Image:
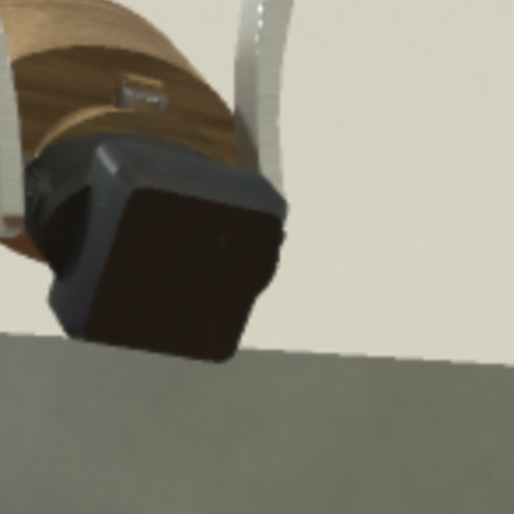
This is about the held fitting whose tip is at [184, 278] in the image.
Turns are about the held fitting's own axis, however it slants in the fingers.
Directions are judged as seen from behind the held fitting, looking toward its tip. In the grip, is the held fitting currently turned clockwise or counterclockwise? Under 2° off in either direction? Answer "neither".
Counterclockwise
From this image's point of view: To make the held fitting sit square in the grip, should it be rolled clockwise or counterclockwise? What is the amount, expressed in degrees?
12° counterclockwise
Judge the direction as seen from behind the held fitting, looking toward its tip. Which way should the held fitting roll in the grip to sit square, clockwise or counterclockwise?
Clockwise
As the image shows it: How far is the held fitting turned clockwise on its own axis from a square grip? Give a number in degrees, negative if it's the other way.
12
